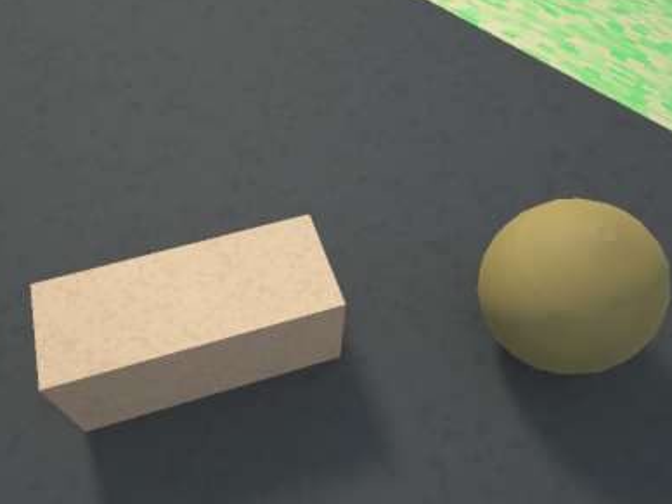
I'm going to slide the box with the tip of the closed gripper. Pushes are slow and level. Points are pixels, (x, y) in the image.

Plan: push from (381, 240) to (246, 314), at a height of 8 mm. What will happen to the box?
It slides along with almost no turn.

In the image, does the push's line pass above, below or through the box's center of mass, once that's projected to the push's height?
Through it

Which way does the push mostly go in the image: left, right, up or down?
left
